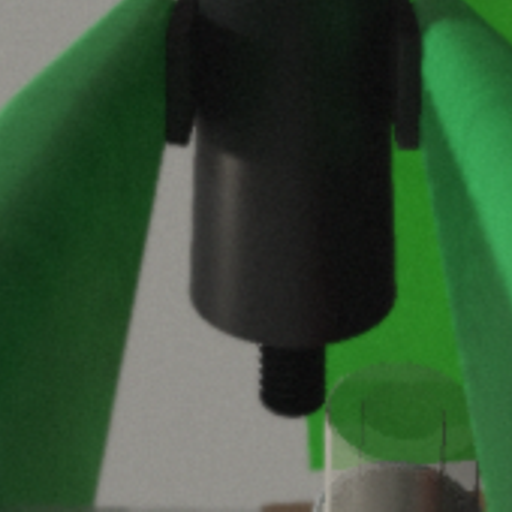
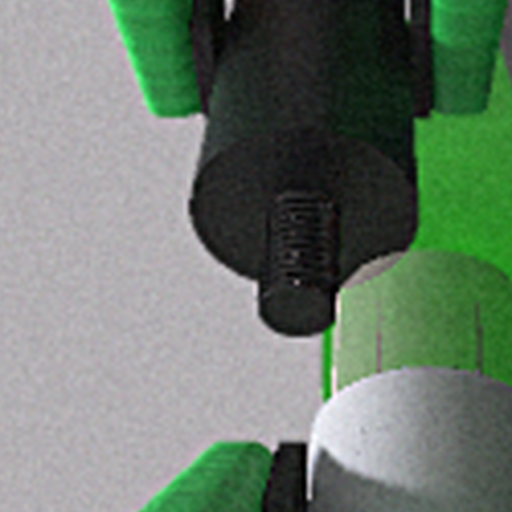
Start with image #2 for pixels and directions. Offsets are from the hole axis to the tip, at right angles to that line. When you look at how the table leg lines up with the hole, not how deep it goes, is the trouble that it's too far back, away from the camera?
Yes

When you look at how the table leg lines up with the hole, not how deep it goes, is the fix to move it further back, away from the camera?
No

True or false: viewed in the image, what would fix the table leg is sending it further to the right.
True

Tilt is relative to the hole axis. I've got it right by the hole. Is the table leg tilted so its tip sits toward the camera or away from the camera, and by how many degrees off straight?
Tip toward the camera, 3°

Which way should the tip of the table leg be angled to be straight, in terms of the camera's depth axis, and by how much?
Away from the camera, 3°
